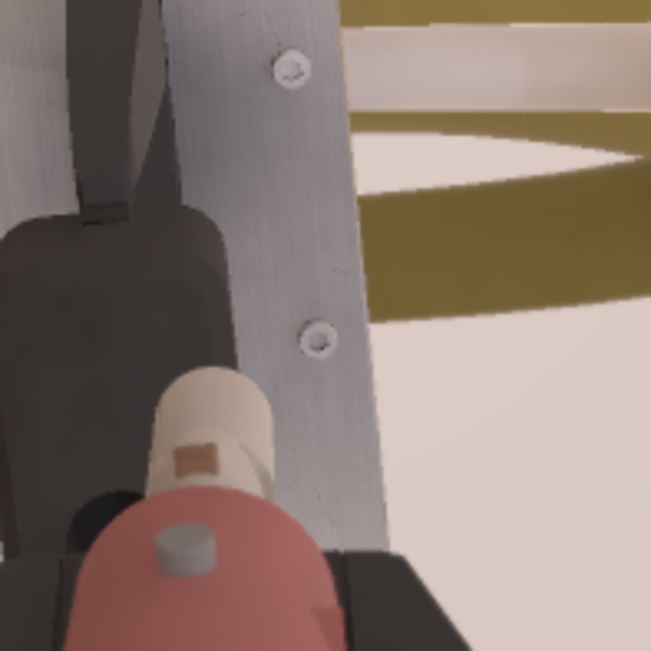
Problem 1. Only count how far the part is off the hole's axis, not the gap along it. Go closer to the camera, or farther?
Farther.

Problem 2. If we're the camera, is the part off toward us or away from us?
toward us

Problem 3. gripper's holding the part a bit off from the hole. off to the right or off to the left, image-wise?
to the right

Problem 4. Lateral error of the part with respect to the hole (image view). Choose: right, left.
Right

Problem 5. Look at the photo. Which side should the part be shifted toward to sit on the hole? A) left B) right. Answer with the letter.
A

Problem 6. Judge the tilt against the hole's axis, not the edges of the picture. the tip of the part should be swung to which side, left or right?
left

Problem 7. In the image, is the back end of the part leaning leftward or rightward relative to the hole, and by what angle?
Leftward, 2°

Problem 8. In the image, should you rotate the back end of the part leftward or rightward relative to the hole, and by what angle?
Rightward, 2°
